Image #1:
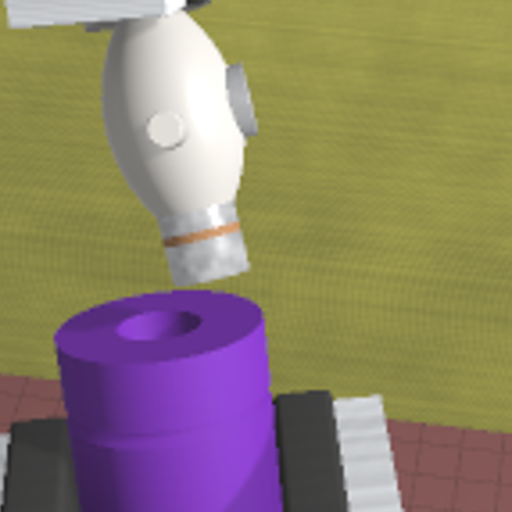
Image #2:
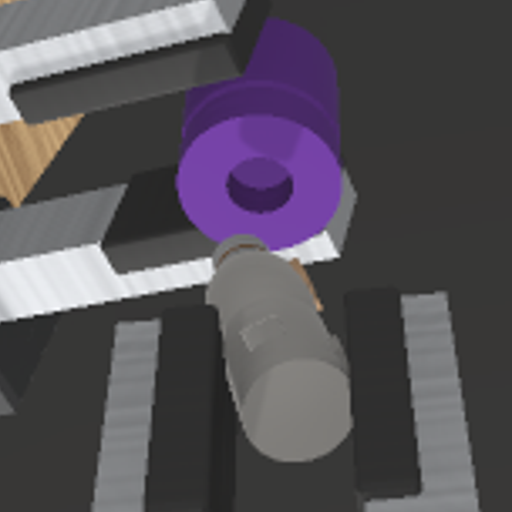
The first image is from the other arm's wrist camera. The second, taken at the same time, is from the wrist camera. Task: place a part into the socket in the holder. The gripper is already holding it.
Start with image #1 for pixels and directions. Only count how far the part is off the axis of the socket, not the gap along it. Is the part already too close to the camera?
Yes
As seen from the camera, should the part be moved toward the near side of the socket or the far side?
far
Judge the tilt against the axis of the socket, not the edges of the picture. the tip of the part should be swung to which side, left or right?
left
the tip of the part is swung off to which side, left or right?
right
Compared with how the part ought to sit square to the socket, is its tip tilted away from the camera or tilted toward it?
Toward it
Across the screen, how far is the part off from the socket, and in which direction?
4.8 mm to the right
